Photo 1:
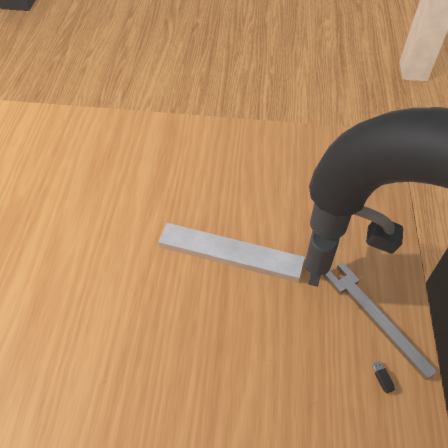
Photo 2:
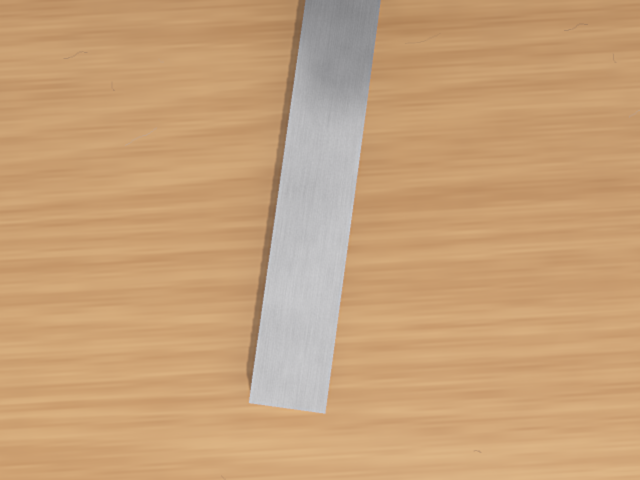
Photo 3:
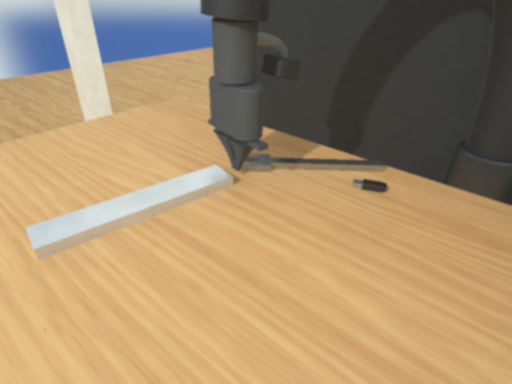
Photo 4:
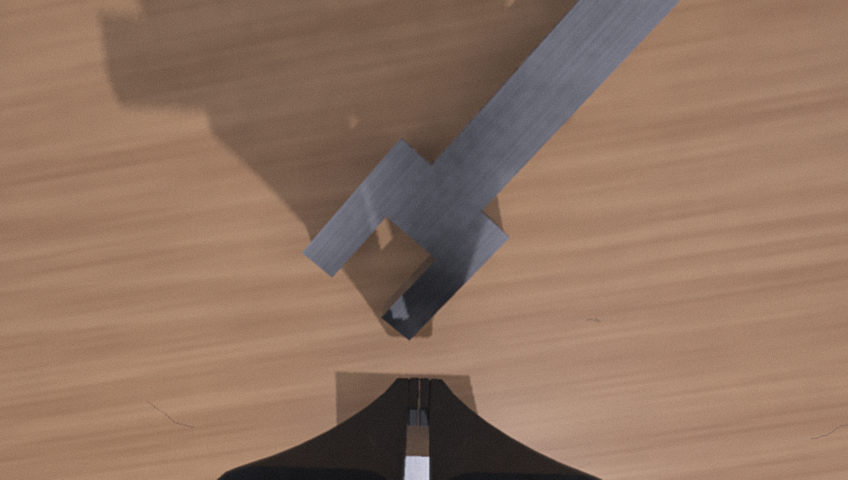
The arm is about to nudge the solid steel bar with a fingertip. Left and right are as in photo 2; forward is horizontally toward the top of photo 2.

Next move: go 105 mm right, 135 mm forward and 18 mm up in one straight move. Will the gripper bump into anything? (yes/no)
no
